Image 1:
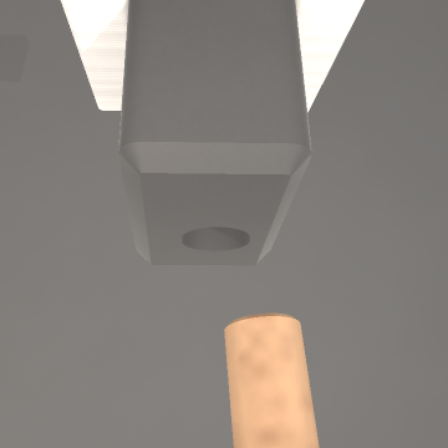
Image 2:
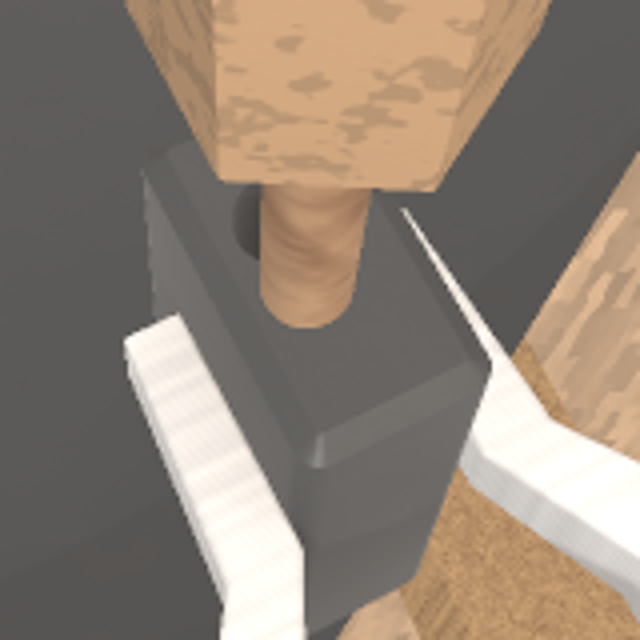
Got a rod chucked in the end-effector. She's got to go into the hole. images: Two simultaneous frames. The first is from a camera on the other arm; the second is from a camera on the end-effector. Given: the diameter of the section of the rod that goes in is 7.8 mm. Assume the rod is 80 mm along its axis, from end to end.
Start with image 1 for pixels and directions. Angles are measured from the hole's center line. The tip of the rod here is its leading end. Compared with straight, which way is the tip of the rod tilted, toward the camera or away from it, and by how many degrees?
Away from the camera, 4°
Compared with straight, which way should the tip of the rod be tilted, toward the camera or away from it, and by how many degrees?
Toward the camera, 4°
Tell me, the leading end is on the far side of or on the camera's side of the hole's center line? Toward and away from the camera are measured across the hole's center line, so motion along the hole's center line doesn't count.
Camera's side
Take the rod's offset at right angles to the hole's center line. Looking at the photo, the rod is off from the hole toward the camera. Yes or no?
Yes
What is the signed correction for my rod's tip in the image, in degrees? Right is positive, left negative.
3°
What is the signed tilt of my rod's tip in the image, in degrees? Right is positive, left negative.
-3°
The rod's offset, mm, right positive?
4.9 mm
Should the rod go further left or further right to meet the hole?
left
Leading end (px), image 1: (261, 323)
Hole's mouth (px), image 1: (215, 239)
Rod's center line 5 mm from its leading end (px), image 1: (267, 374)
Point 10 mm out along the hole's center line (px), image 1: (217, 318)
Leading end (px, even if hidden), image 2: (306, 283)
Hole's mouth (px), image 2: (281, 219)
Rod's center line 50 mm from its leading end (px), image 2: (332, 32)
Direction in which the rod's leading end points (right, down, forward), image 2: [-0.04, 0.38, 0.92]
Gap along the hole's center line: 12.9 mm
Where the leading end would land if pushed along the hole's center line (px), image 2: (300, 339)
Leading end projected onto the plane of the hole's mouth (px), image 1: (255, 206)
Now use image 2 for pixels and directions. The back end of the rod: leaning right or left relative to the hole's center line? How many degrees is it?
0°
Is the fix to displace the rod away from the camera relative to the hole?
Yes
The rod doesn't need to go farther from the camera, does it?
Yes, it does.
